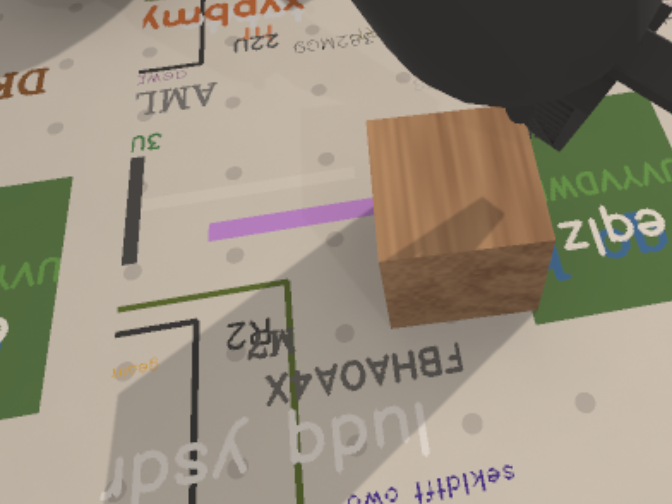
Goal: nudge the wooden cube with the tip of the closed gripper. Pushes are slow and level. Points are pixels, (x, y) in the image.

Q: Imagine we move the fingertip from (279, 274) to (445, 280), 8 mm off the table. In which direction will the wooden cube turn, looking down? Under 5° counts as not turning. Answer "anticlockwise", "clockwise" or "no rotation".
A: anticlockwise
